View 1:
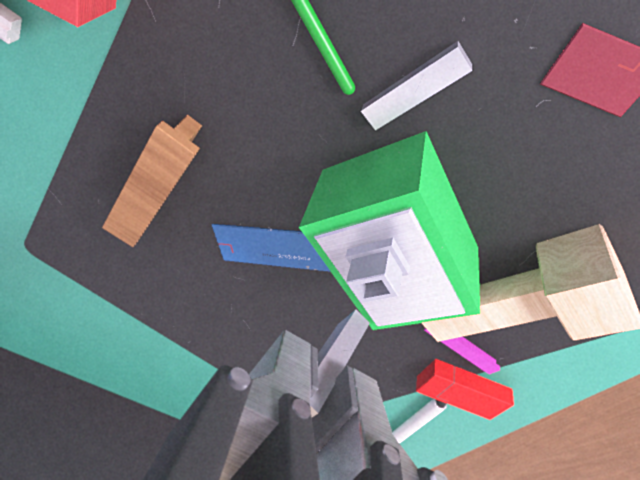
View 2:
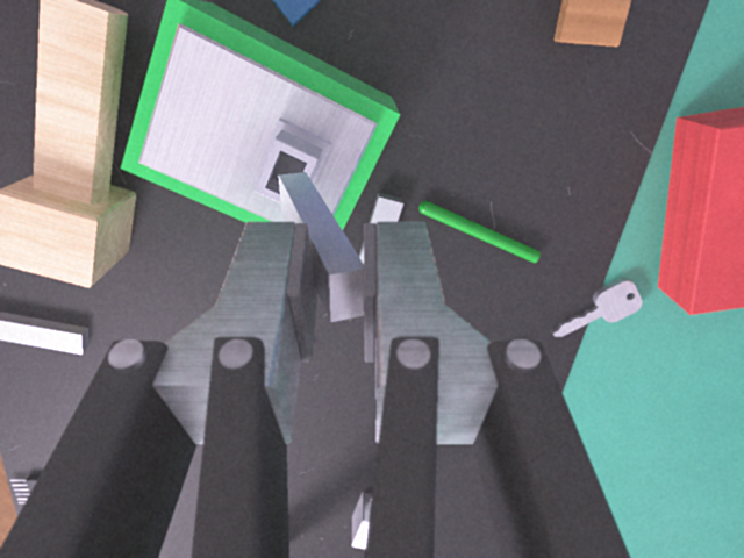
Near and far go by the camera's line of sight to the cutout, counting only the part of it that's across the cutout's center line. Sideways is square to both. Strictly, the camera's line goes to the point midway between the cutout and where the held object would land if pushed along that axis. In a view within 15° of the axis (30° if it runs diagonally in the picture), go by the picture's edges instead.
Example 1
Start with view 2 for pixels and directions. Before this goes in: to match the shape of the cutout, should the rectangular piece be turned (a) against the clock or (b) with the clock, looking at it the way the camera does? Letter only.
b
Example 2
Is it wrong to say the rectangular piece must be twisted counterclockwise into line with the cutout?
Yes
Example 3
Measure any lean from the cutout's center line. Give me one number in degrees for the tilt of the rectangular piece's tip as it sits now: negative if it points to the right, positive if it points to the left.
+21°
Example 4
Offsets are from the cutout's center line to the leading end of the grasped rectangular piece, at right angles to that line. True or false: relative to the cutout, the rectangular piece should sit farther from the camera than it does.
True
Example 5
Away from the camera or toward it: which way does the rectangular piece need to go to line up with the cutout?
away
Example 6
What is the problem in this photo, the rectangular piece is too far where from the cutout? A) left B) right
B
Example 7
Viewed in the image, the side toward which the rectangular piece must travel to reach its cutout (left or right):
Left
